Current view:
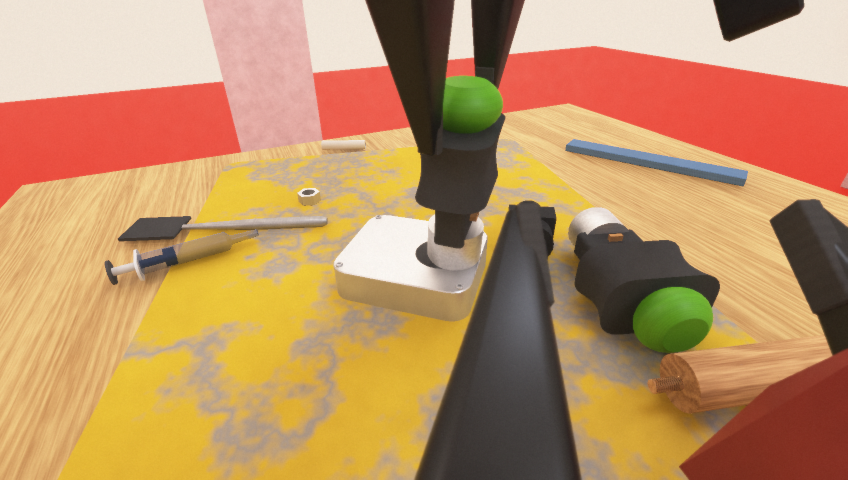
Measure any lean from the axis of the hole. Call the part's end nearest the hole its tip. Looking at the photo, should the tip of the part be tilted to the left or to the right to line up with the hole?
To the right.

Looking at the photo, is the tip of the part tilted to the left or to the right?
To the left.

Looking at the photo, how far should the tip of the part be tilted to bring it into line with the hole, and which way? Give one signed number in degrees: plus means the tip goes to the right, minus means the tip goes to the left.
2°

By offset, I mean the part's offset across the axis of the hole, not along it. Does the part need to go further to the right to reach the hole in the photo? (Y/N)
N

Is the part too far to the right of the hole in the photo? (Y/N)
Y

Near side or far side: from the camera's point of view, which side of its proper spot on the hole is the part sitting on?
Near side

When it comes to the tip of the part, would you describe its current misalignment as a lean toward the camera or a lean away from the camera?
Away

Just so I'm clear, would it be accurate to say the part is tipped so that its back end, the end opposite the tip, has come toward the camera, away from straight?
Yes
